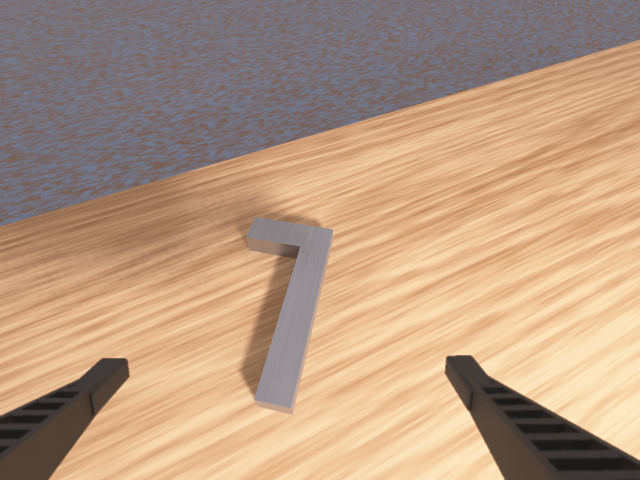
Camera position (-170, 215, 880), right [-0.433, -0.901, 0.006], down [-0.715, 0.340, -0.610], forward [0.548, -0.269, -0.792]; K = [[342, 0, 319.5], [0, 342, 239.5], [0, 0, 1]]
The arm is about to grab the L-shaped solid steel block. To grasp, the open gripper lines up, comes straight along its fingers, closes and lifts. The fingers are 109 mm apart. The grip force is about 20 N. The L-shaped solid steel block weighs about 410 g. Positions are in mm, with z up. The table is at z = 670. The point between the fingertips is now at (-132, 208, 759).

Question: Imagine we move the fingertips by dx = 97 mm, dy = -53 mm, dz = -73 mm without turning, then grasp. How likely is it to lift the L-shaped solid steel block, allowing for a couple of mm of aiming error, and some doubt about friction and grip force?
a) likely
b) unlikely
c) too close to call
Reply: c

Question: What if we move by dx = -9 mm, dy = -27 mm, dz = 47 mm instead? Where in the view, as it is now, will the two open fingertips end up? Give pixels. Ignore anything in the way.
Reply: (167, 291) and (610, 288)

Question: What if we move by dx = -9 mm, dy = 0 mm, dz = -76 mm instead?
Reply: (196, 430) and (411, 428)

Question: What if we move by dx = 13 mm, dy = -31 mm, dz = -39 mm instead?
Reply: (229, 338) and (455, 336)

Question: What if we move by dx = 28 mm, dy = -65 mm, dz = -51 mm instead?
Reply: (285, 299) and (480, 297)

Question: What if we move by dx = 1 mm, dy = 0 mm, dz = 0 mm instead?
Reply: (129, 365) and (443, 362)

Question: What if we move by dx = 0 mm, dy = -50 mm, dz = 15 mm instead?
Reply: (260, 291) and (570, 289)

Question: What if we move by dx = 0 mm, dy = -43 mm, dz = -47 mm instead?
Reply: (264, 359) and (486, 357)
